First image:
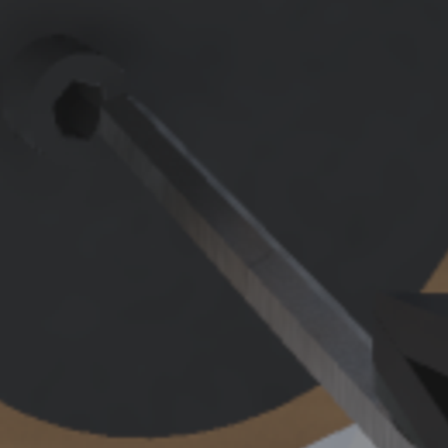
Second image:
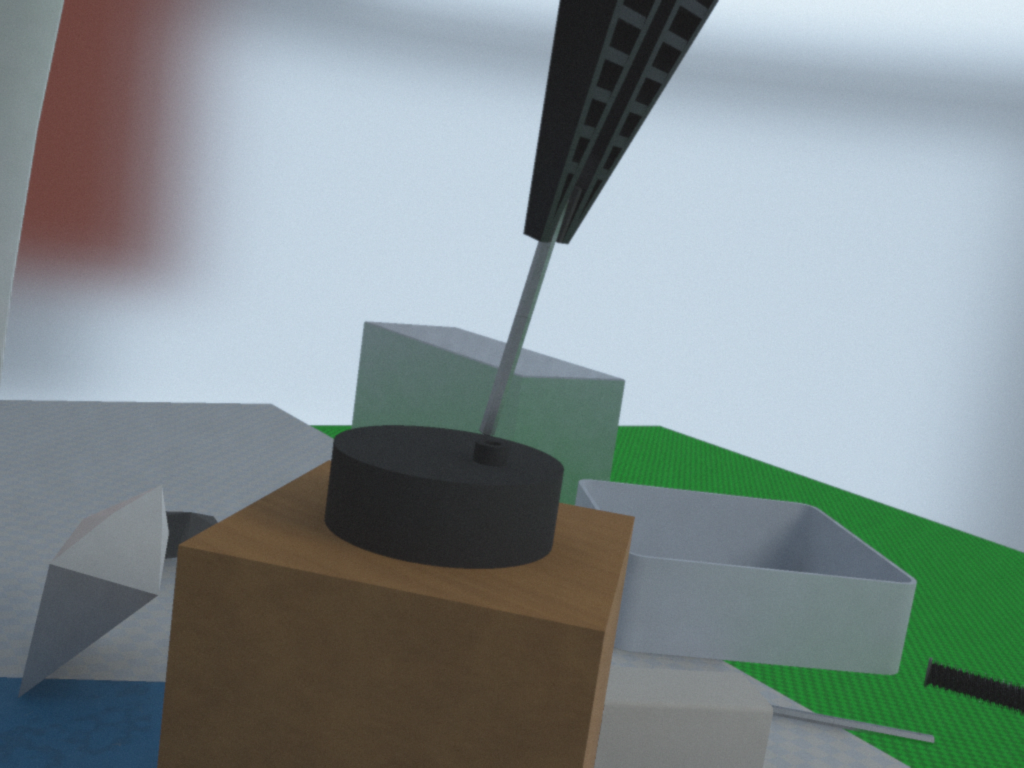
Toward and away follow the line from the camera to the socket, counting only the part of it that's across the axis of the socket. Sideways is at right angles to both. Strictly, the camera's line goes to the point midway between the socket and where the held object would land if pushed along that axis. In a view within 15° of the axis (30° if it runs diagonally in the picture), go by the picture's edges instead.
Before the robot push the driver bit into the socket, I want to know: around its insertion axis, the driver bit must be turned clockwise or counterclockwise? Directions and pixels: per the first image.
Counterclockwise
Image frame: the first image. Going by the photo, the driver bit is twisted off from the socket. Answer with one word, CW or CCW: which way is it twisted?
CW
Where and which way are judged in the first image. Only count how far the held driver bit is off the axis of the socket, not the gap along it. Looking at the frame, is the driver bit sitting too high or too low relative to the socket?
Too high
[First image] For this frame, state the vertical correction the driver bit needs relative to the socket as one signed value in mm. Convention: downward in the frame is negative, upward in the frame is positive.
-1 mm
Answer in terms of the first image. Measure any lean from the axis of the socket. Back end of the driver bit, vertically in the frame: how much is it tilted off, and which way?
6°, down
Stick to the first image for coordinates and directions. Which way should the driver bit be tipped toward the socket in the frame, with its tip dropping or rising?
dropping
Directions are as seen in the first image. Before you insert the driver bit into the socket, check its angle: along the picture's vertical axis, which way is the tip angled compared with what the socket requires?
Up
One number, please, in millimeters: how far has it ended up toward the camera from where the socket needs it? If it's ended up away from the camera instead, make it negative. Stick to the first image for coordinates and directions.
-2 mm
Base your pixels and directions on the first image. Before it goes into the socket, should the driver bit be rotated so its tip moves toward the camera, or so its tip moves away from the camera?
It should be rotated so its tip moves toward the camera.
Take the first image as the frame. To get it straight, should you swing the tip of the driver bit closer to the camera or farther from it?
closer
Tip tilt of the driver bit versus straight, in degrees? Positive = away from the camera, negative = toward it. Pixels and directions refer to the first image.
+9°
